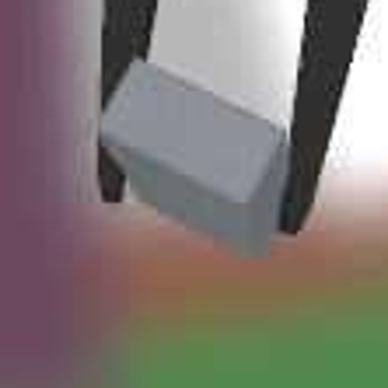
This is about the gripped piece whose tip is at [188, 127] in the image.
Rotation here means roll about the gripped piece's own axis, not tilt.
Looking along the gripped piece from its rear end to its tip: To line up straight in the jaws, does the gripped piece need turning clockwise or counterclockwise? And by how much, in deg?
clockwise, 19 deg
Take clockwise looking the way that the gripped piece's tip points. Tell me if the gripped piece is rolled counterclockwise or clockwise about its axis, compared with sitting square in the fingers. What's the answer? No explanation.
counterclockwise
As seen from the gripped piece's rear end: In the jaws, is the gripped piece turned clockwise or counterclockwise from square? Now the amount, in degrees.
counterclockwise, 19 deg
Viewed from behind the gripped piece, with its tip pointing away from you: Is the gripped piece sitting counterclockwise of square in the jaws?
yes
